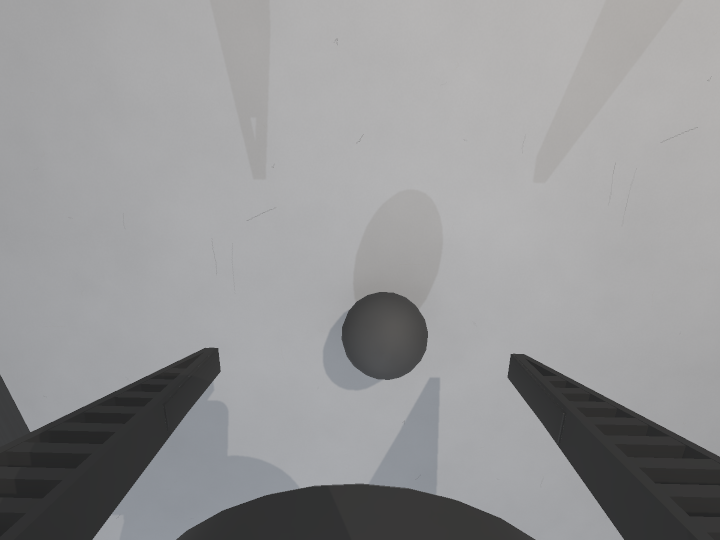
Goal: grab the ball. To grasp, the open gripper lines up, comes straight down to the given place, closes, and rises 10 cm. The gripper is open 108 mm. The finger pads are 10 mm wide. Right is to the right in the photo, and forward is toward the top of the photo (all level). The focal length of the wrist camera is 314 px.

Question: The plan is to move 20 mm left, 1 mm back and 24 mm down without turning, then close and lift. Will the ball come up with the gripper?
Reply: Yes

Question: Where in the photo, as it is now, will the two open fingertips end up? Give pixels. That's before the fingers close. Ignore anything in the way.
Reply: [199, 334] and [439, 339]

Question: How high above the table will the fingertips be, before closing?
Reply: 23 mm

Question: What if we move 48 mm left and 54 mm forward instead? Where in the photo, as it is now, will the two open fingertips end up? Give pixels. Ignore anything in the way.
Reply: [61, 213] and [382, 217]

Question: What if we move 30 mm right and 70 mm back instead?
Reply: [307, 507] and [561, 514]

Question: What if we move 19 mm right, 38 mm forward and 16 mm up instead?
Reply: [243, 274] and [612, 280]

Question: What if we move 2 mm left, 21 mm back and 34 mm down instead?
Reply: [251, 361] and [469, 366]
